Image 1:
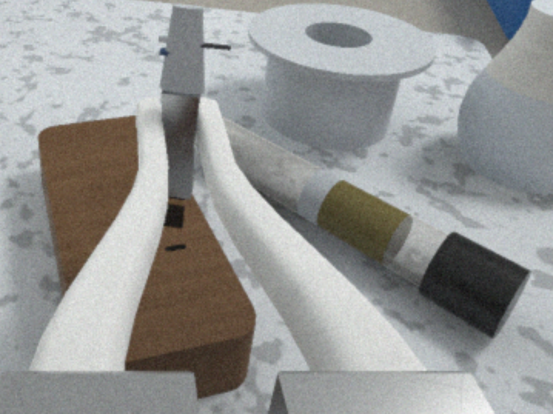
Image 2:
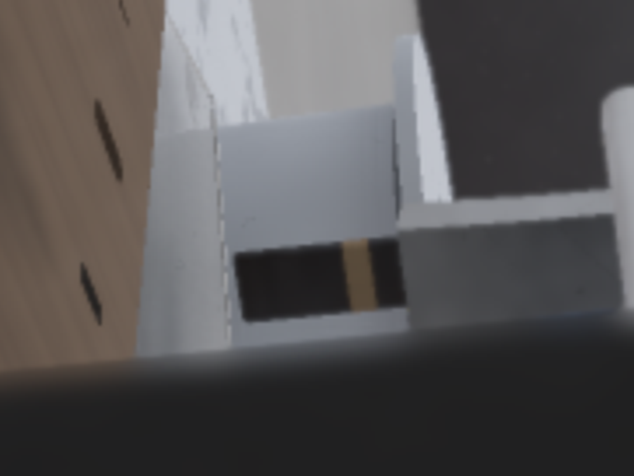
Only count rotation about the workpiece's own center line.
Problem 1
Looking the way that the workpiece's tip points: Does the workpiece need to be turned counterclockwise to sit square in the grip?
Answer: Yes
